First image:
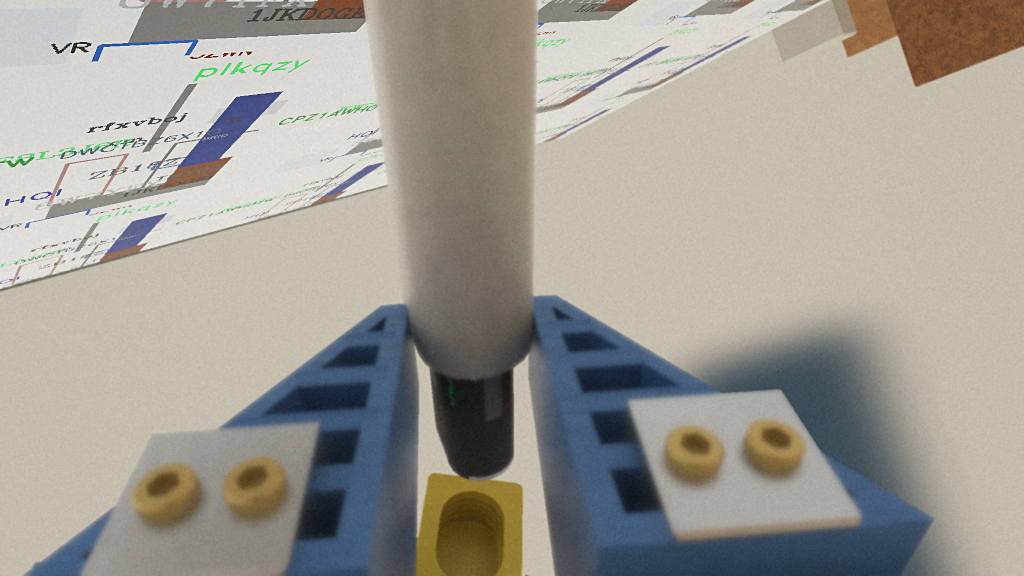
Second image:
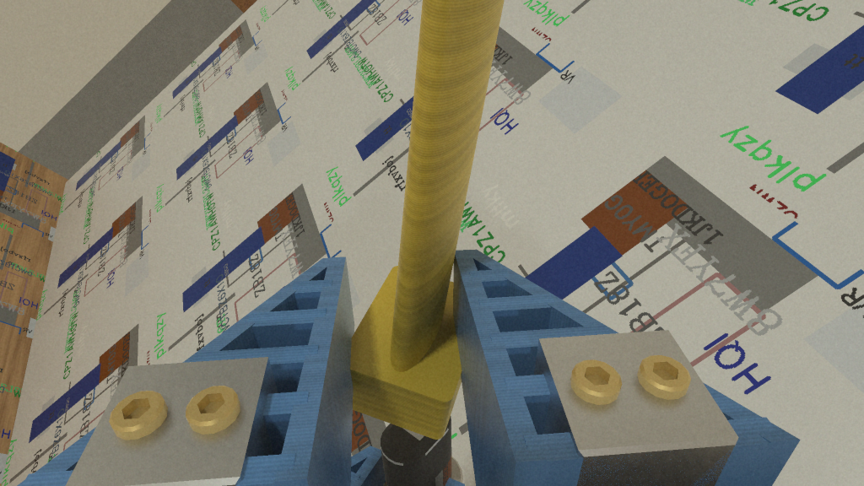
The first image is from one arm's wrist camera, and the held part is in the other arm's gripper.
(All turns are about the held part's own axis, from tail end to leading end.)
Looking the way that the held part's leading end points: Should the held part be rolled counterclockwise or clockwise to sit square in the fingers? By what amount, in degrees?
23° counterclockwise
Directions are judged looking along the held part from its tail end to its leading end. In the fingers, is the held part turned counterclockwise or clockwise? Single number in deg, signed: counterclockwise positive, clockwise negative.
-23
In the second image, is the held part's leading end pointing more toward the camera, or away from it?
away
